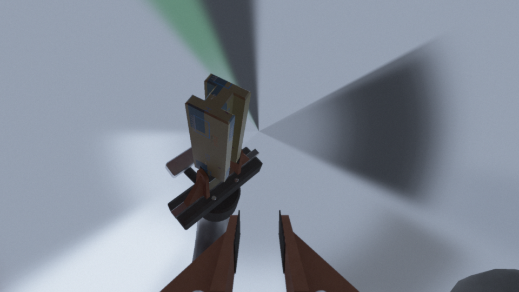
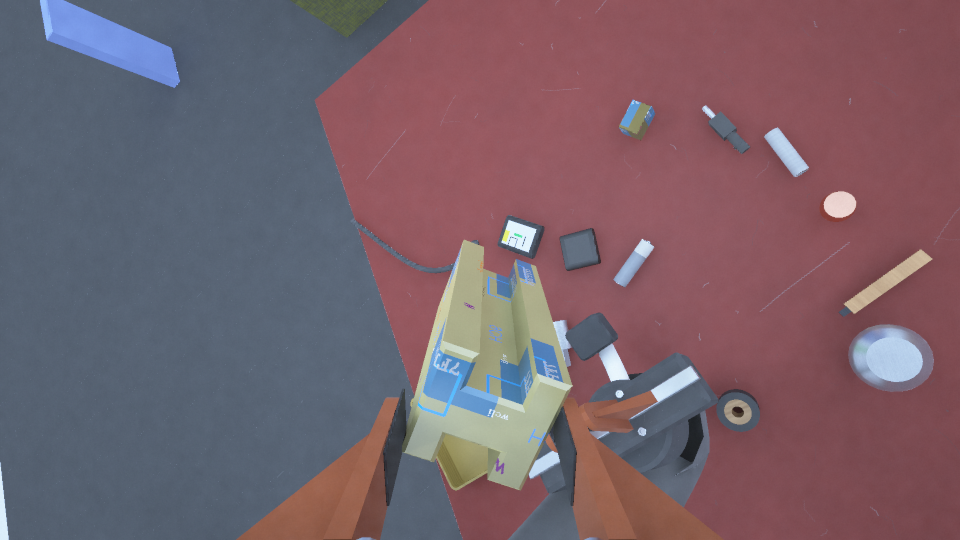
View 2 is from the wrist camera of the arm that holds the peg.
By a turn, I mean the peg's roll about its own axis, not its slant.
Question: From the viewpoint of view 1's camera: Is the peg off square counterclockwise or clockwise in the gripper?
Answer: counterclockwise
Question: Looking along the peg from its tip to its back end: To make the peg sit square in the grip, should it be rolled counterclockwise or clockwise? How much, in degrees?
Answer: 21° clockwise
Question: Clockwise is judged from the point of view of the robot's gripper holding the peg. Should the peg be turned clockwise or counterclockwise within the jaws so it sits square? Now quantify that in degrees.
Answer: 21° counterclockwise
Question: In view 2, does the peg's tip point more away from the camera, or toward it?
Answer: away
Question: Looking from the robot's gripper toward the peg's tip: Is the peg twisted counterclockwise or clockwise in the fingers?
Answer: clockwise
